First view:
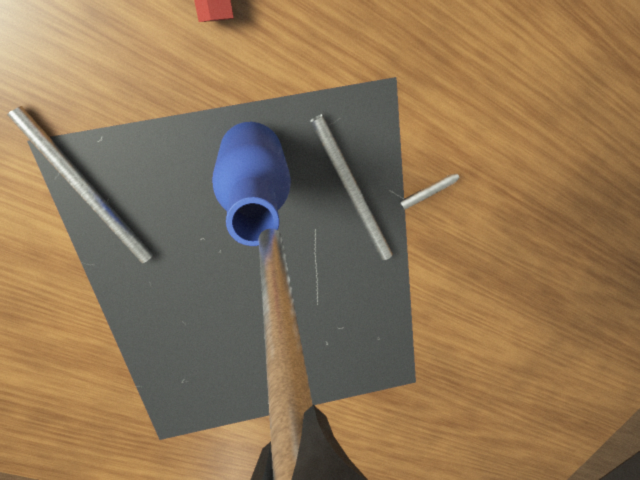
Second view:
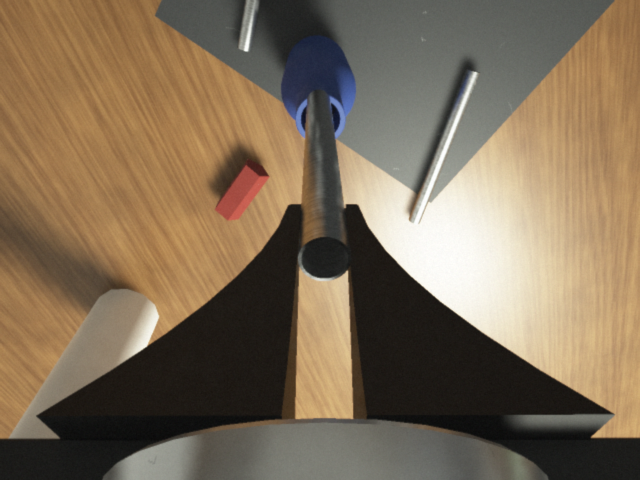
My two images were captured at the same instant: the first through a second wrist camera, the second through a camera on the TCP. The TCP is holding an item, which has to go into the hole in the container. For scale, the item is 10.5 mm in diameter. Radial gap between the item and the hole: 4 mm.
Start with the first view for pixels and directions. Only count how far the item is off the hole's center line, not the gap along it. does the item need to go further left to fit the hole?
yes
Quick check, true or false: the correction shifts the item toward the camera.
True
